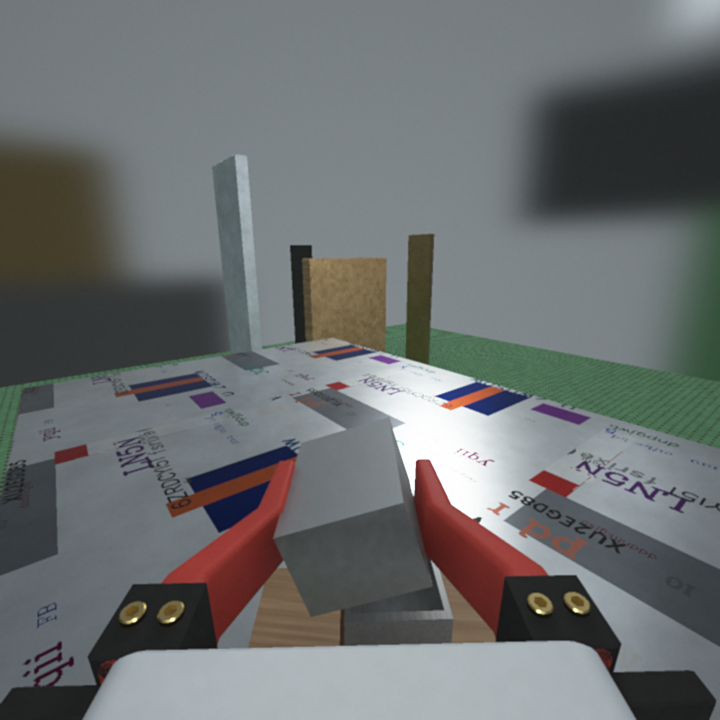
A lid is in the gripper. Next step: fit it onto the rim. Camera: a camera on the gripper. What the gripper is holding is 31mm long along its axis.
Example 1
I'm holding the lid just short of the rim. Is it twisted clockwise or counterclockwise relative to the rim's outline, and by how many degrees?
Clockwise, 2 degrees.
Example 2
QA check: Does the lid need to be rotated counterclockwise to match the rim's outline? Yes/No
Yes
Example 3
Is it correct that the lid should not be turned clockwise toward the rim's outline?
Yes
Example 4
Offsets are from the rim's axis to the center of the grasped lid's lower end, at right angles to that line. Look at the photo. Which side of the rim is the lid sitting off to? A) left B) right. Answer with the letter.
A
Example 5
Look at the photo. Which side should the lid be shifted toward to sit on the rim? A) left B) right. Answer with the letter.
B
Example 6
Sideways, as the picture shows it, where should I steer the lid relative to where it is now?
Further right
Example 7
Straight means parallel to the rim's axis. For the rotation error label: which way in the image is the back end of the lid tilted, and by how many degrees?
Left, 18°
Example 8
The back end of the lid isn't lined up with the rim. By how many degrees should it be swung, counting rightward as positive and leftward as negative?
+18°
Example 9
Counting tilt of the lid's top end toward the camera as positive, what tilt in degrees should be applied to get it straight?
-3°
